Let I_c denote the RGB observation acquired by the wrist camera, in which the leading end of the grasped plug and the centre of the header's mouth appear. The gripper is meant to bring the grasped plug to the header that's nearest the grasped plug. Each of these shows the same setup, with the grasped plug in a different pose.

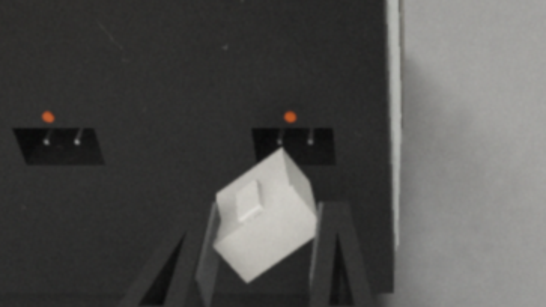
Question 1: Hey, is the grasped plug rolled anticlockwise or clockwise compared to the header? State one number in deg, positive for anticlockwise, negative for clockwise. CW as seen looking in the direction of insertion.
31
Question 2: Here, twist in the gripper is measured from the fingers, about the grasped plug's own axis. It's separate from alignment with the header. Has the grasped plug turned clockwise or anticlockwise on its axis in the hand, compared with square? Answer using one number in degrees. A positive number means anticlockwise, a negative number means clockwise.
33
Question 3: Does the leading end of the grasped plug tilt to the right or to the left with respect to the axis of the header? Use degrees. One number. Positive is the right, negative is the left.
-7

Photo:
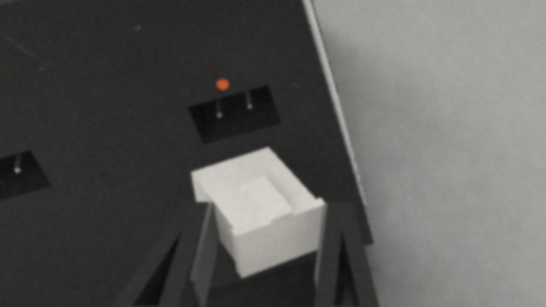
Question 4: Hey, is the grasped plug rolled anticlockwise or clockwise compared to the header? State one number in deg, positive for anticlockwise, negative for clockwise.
-12
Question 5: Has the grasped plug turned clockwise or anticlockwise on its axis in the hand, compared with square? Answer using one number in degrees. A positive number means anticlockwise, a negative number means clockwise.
-1
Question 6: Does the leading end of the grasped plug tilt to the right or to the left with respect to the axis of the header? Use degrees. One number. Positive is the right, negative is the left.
-20

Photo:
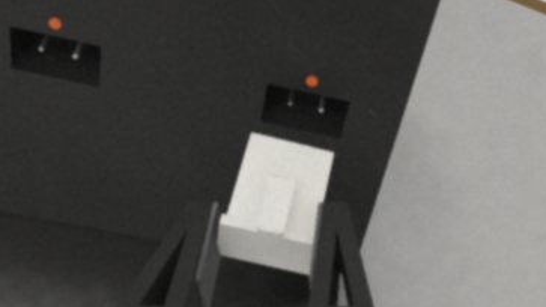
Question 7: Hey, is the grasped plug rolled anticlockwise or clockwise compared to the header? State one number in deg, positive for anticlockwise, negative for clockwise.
1
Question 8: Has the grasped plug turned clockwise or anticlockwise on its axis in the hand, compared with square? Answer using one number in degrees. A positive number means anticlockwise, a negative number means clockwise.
-14
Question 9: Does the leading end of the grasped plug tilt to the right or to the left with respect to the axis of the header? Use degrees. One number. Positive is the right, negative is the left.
4

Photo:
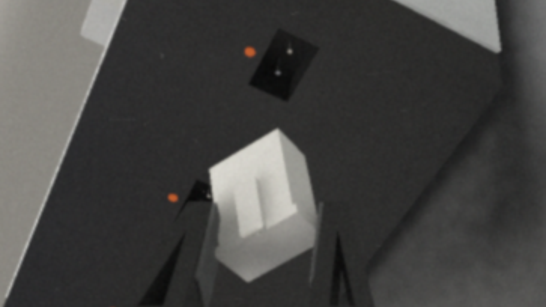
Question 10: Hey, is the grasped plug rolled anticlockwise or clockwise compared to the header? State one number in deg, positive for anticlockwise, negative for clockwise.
-31
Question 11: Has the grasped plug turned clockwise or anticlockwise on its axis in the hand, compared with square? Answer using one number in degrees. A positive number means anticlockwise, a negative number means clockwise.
28
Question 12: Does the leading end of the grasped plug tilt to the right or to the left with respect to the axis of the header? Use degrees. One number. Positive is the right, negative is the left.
-14
